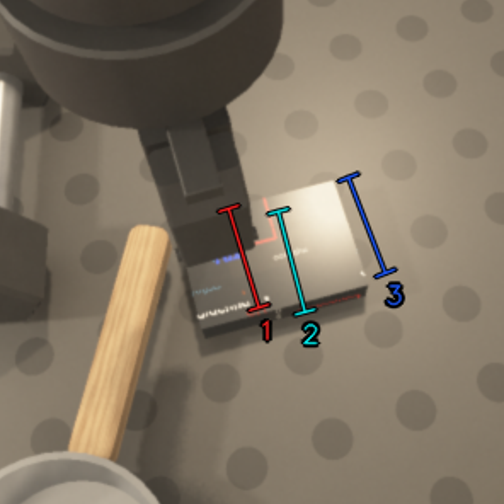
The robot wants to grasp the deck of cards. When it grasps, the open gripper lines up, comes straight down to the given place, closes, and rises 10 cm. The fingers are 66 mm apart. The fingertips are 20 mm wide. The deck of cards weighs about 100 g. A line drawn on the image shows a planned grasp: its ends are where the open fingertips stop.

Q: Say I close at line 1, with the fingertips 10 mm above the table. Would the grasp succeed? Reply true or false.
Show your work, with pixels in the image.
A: Open fingertips: (228, 208) and (258, 307)
Way in: a finger hits the deck of cards at (279, 303).
Answer: false
